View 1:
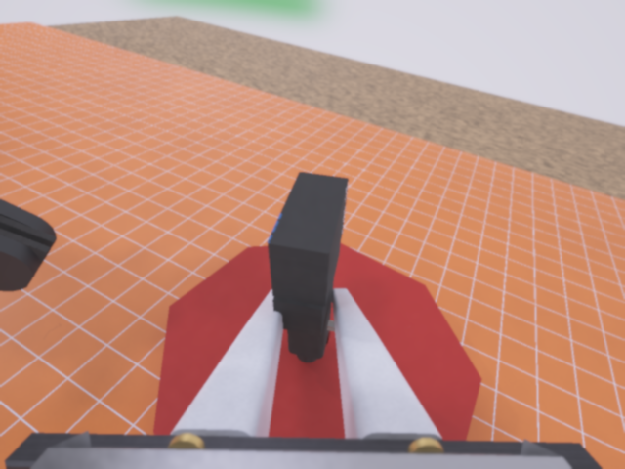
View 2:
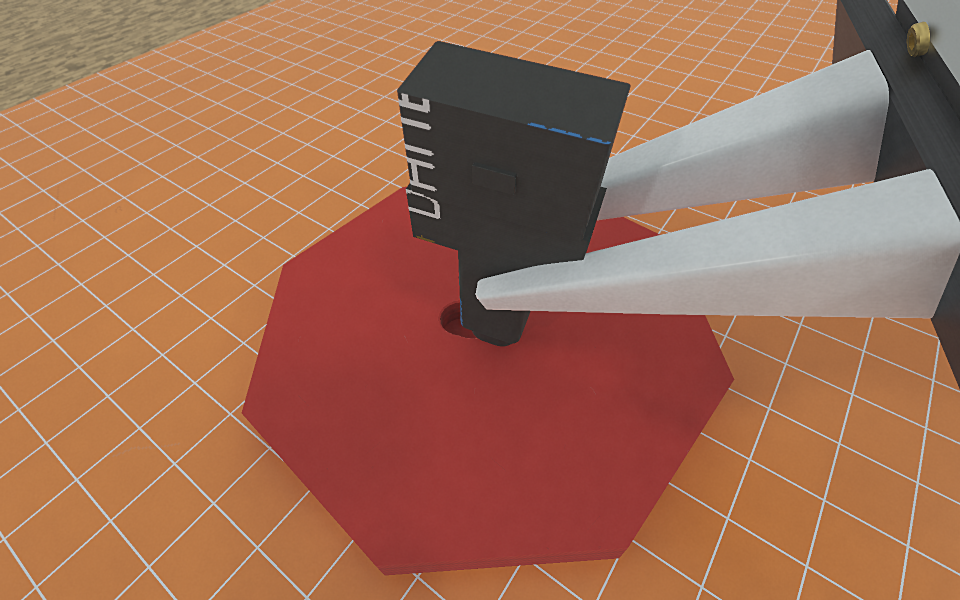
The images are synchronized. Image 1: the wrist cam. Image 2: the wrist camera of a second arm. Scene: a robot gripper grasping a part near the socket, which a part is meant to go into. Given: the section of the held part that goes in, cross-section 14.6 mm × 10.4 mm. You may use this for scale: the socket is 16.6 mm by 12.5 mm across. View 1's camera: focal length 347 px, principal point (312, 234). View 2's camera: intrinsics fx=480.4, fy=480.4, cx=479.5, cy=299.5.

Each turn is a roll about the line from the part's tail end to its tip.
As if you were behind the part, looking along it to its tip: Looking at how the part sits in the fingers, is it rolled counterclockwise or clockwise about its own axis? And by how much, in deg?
Clockwise, 12 degrees

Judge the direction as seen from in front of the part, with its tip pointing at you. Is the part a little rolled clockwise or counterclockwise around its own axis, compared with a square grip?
Counterclockwise

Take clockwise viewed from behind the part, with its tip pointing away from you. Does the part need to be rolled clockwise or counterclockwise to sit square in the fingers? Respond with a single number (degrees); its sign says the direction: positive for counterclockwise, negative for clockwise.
12

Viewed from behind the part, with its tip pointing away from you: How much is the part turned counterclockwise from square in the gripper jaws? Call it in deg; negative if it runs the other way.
-12
